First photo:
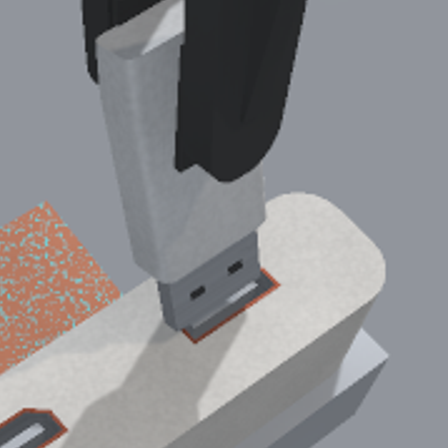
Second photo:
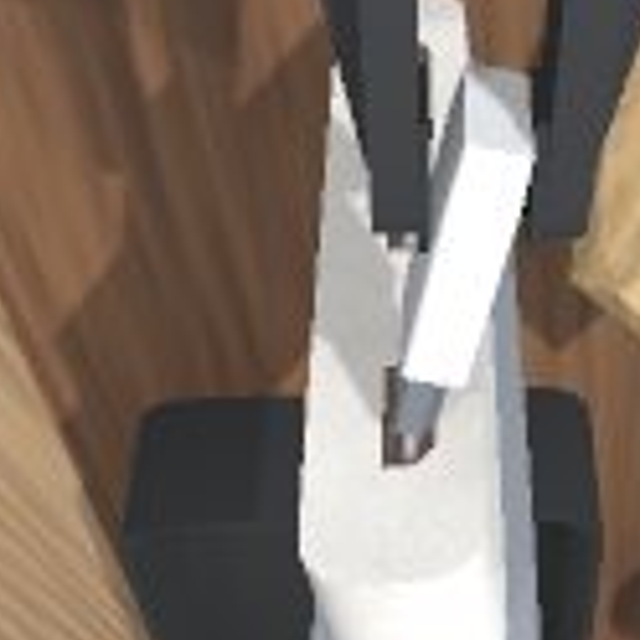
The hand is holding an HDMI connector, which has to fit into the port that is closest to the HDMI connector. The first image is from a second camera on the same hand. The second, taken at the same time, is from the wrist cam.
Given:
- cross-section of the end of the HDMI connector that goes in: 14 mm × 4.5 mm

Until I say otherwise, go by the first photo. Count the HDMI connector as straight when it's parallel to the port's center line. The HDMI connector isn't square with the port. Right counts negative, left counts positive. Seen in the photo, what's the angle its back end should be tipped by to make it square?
-18°

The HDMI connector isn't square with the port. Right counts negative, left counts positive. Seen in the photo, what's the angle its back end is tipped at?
18°

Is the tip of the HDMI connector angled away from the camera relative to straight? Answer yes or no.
no

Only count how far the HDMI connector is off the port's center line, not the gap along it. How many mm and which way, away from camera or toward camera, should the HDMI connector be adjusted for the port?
1 mm away from the camera.

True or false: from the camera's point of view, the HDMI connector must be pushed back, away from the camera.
True

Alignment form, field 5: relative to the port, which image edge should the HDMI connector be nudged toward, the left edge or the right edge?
Right edge

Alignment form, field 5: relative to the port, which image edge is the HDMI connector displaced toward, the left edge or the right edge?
Left edge
